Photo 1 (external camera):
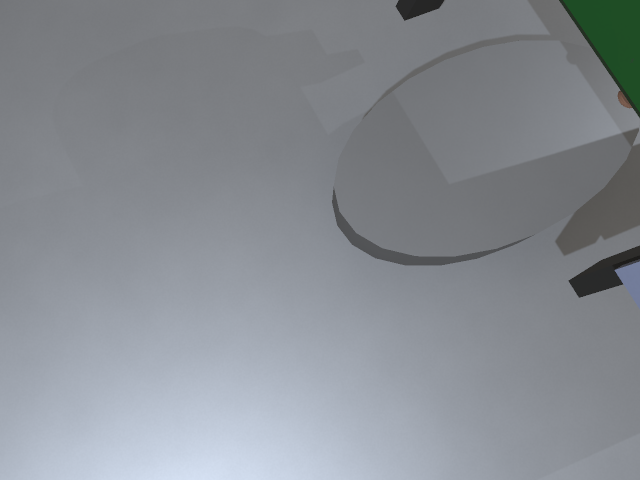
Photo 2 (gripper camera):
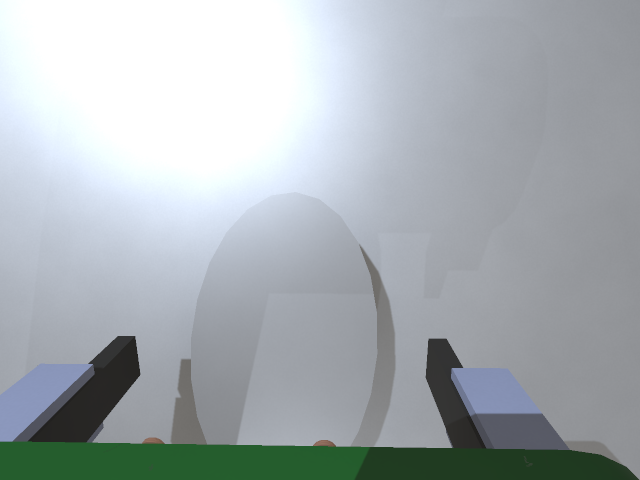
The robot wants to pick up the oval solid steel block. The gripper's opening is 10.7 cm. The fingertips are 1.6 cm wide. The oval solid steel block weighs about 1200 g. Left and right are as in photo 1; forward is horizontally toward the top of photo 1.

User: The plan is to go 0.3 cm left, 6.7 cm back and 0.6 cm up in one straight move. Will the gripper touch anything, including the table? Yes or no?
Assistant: No
